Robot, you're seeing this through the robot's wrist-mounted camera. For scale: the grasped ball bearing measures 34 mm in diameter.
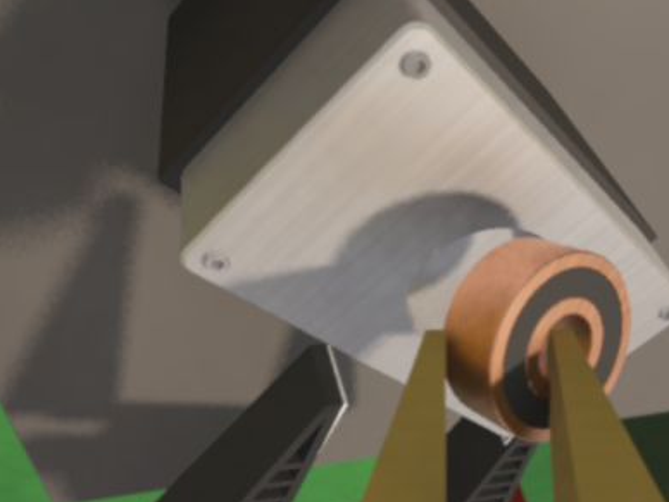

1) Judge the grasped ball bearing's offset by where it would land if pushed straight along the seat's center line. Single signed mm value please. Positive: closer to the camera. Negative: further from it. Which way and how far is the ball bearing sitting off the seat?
10
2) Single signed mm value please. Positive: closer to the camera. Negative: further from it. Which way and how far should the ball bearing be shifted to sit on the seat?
-10
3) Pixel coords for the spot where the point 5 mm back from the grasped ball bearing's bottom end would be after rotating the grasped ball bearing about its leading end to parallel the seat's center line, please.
(524, 348)
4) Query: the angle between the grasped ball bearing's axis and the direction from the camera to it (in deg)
47
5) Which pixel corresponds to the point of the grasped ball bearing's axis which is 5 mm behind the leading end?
(534, 336)
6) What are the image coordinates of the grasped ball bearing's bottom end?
(515, 328)
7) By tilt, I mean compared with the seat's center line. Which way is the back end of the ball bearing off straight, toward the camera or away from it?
Toward the camera, by 13°.
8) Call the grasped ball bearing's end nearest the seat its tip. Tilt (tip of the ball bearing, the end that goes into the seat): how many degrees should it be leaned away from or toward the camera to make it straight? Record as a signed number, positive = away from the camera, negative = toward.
-13°
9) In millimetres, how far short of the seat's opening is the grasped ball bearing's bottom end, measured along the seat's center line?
20 mm
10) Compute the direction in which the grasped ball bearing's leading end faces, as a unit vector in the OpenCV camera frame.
[-0.60, -0.25, 0.76]
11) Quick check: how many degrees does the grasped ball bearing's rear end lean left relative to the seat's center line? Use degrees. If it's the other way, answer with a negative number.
-30
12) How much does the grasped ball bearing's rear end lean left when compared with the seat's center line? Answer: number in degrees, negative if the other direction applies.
-30
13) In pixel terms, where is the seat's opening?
(486, 294)
